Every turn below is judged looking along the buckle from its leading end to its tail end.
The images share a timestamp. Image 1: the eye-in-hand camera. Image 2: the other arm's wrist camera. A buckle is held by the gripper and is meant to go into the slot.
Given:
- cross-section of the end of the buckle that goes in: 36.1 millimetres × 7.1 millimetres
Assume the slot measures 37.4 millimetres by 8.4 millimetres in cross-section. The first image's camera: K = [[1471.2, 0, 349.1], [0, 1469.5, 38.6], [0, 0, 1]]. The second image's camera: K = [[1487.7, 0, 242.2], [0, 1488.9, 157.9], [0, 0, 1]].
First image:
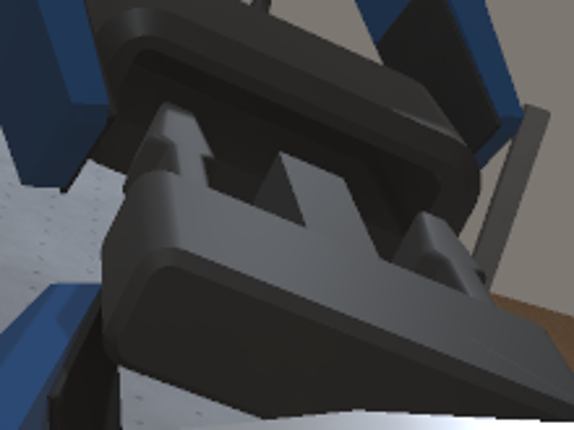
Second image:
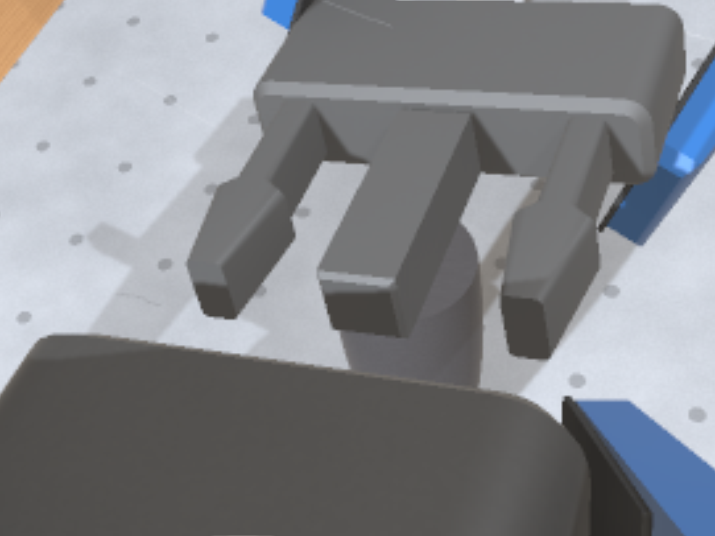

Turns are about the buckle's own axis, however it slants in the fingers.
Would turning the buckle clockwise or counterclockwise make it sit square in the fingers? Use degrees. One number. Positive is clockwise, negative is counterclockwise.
29
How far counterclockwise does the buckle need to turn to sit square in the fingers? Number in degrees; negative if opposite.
-29
